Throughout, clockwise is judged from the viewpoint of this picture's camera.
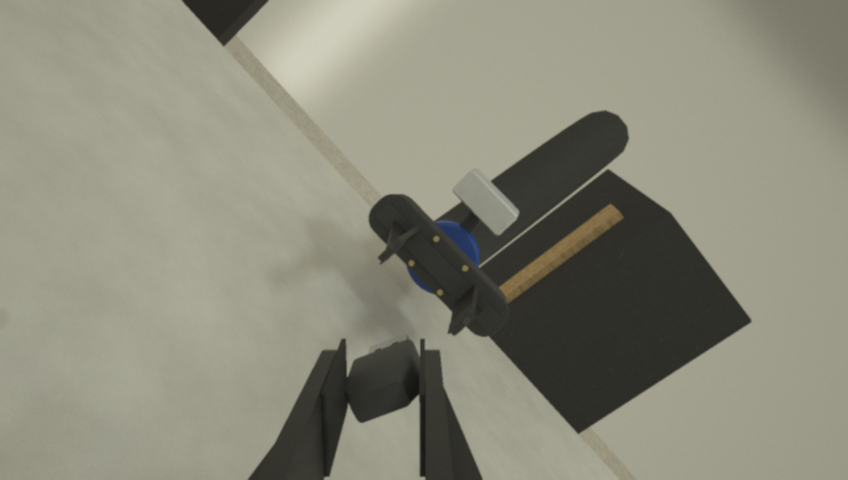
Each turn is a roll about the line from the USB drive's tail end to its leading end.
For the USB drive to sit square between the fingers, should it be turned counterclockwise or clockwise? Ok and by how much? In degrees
Clockwise, 22°
